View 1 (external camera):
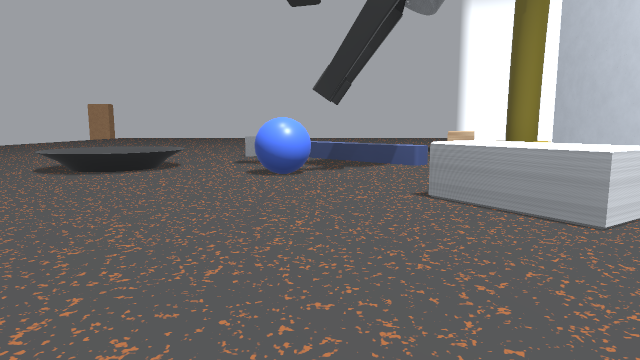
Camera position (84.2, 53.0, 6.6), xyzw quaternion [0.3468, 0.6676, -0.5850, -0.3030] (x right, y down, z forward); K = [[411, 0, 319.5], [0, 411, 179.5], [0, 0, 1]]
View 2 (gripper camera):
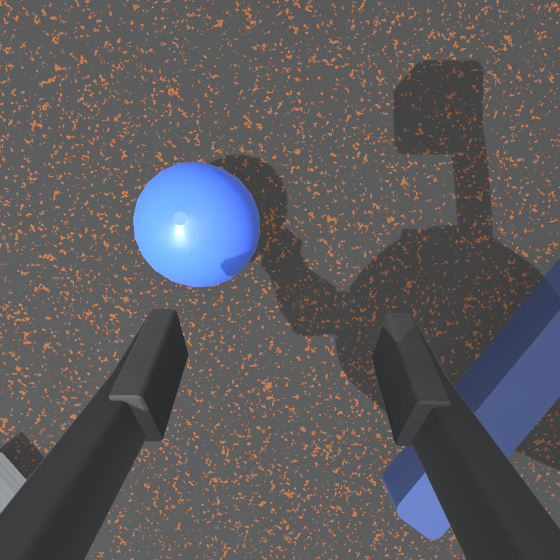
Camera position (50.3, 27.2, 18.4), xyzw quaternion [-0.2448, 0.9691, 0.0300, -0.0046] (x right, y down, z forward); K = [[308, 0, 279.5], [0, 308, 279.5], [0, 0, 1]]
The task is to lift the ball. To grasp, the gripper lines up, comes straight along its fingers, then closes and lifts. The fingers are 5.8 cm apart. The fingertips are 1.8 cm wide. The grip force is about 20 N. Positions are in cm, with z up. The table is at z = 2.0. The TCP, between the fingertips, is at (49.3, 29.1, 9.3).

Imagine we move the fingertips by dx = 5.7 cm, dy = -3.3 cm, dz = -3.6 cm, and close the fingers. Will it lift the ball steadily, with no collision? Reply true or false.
true
